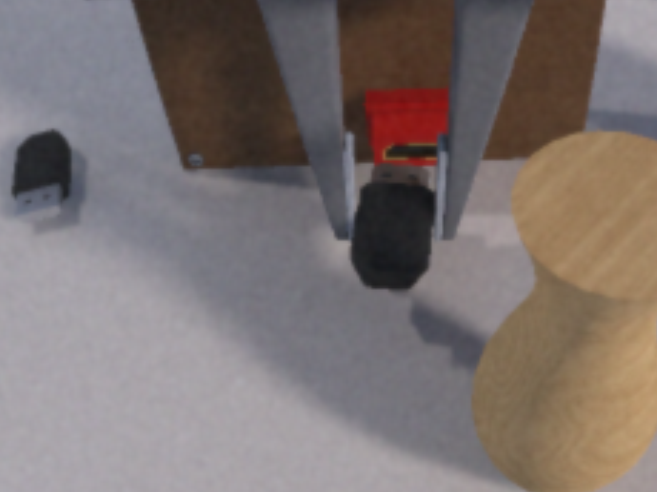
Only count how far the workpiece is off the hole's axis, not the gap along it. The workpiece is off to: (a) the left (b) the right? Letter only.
a

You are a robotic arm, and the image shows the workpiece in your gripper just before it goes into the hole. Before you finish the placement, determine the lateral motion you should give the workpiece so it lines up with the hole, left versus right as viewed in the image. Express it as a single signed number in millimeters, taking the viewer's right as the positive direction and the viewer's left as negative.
+3.3 mm

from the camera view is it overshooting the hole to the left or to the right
to the left

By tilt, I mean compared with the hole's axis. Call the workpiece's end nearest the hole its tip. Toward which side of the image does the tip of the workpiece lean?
Right
